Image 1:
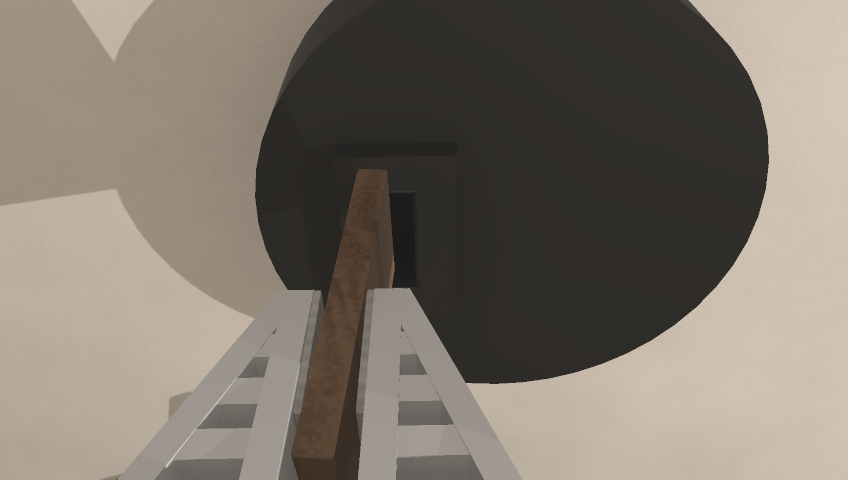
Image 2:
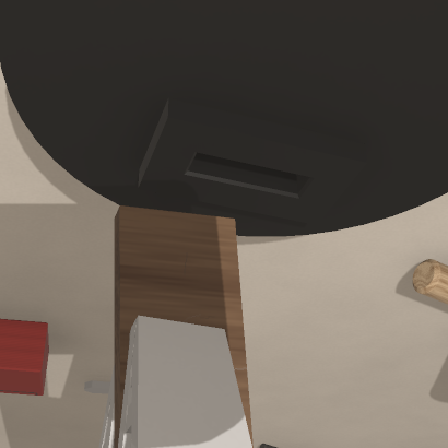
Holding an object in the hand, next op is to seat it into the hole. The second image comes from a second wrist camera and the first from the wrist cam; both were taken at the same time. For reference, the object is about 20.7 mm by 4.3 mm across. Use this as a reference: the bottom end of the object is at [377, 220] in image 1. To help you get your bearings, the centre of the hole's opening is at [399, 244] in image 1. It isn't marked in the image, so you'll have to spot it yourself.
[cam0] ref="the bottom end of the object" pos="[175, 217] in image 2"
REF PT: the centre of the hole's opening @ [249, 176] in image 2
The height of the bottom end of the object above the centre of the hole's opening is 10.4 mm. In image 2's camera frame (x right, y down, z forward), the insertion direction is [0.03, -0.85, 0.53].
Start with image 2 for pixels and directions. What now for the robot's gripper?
Tilt the object's rear end 3° to the left and 6° toward the viewer, pivoting on its tip. Shift the object 13.2 mm to the right and 1.7 mm away from the viewer. Then guide it straight in.
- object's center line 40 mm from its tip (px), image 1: [334, 452]
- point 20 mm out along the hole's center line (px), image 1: [396, 322]
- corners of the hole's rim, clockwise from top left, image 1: [380, 194], [413, 194], [416, 288], [387, 289]
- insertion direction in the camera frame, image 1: [0.00, -0.62, 0.79]
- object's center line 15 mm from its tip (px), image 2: [178, 296]
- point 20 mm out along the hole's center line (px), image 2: [251, 269]
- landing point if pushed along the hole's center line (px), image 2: [176, 170]
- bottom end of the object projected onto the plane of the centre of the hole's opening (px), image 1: [380, 184]
